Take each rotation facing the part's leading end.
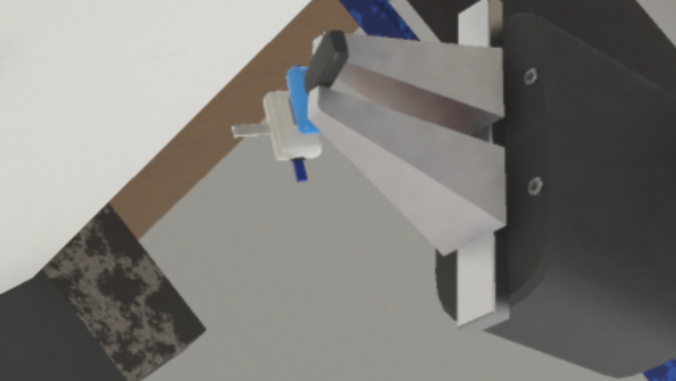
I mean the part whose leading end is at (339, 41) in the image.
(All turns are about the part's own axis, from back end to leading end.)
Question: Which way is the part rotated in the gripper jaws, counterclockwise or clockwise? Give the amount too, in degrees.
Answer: 17 degrees counterclockwise

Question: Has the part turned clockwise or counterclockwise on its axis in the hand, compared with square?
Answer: counterclockwise
